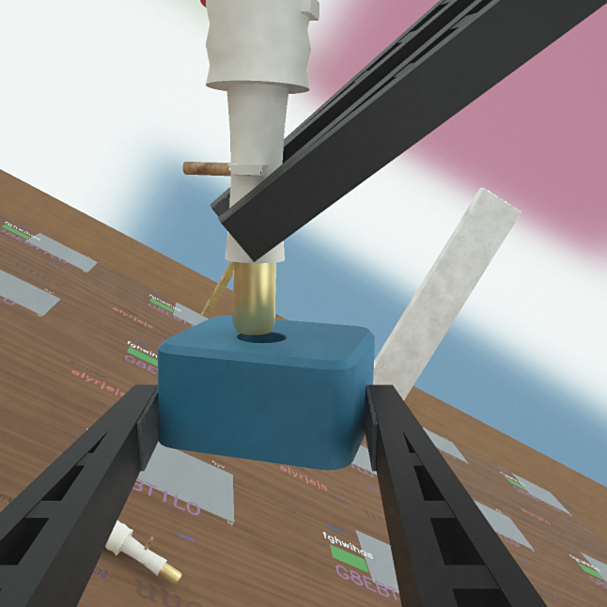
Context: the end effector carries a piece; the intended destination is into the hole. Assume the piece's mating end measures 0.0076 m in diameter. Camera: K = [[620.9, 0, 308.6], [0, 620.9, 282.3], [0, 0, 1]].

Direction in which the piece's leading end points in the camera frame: [-0.03, 0.98, 0.18]
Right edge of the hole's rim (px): (286, 337)
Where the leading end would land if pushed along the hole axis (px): (253, 335)
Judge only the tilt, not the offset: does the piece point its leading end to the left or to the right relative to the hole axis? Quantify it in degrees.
0°
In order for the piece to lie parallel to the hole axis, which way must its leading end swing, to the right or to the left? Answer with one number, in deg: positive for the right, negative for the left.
0
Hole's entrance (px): (261, 336)
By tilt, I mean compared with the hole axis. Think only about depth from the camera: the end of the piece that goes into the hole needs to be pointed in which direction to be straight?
Toward the camera
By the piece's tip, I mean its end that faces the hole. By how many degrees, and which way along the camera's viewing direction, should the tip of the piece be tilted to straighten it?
2° toward the camera
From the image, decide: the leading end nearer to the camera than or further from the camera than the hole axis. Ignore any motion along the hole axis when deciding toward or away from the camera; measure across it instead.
Further
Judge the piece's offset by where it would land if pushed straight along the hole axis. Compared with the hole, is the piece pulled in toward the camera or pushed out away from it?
Pushed out
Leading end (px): (253, 330)
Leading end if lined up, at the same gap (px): (261, 332)
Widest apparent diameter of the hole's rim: 48 px
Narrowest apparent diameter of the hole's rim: 11 px
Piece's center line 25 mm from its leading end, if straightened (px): (255, 190)
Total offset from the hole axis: 2.0 mm
